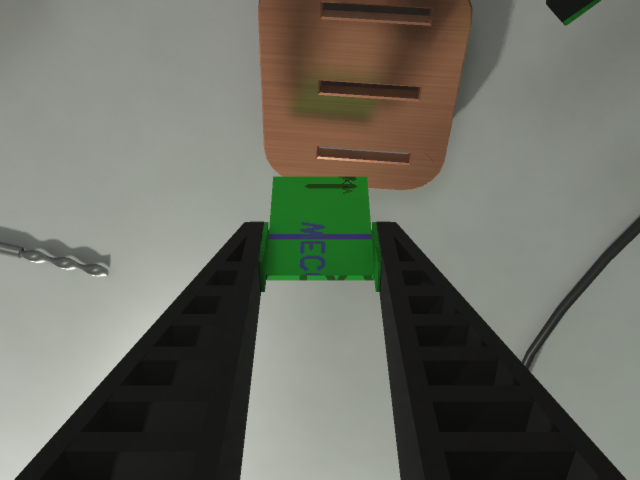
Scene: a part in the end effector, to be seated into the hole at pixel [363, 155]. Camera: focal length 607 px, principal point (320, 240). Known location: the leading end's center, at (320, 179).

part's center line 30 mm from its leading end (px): (320, 270)
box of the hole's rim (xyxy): [318, 147, 410, 163]
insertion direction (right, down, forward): [0.09, -0.67, 0.74]
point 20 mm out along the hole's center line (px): (361, 200)
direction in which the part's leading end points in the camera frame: [0.00, -0.75, 0.66]
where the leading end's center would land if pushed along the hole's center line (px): (325, 146)
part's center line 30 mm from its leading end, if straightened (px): (308, 260)
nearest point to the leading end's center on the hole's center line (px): (361, 188)
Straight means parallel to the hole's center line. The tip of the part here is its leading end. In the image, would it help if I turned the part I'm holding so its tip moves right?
Yes
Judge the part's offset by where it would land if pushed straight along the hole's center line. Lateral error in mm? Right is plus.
-11 mm
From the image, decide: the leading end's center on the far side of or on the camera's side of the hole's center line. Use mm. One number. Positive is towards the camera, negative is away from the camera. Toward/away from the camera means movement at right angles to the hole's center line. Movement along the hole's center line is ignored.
2
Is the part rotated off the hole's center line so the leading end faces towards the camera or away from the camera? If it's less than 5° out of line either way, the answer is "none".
towards
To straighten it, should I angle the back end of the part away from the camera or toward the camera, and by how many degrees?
Toward the camera, 6 degrees
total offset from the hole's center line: 11 mm
